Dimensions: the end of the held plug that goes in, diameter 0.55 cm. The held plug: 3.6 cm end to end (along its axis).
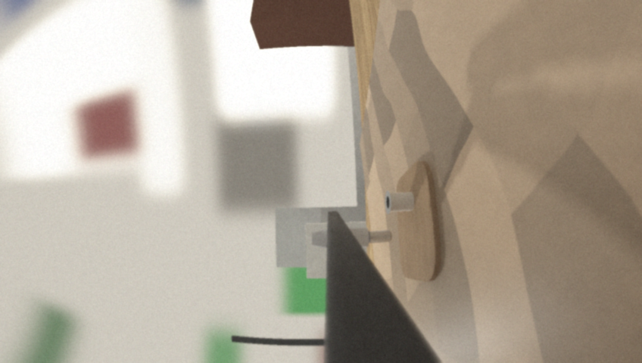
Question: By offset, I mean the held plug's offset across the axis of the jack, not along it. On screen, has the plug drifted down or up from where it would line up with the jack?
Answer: Down
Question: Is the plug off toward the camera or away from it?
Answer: toward
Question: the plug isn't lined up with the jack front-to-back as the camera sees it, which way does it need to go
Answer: back, away from the camera
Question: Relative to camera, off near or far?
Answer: Near
